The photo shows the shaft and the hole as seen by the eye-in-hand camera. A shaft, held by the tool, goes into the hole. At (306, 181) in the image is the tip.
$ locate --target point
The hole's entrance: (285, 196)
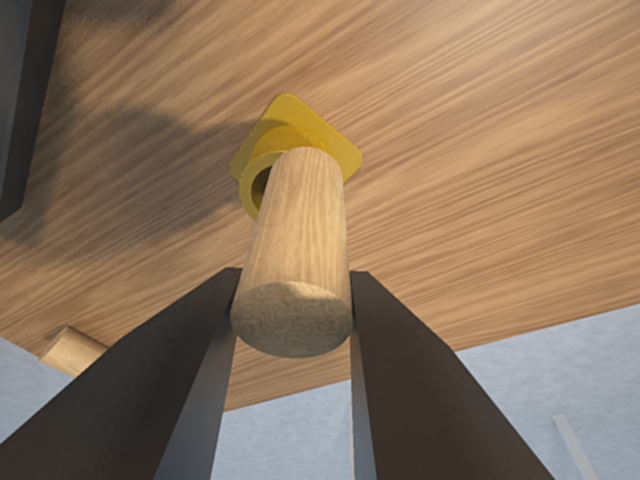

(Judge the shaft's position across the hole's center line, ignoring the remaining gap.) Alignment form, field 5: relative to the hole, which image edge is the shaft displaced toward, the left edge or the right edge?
Right edge
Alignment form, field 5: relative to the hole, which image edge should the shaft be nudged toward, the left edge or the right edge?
Left edge
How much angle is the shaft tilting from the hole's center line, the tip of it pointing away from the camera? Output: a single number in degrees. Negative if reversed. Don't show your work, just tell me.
0
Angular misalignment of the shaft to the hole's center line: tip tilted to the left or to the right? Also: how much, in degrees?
1 degree left
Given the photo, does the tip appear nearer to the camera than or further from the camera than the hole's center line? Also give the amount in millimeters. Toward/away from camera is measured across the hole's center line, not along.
15.7 mm nearer
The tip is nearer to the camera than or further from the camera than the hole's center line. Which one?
nearer
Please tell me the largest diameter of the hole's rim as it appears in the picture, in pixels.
70
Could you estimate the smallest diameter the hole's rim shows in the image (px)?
59
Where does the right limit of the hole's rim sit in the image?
(319, 203)
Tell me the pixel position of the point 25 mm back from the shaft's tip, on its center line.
(303, 214)
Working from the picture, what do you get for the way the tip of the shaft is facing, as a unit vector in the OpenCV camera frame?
[0.02, -0.62, 0.78]
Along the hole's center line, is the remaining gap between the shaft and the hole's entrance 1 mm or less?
no
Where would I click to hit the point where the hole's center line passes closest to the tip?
(282, 208)
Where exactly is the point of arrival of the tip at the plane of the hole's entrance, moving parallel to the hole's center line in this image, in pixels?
(308, 170)
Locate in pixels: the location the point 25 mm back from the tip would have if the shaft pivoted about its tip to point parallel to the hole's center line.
(301, 214)
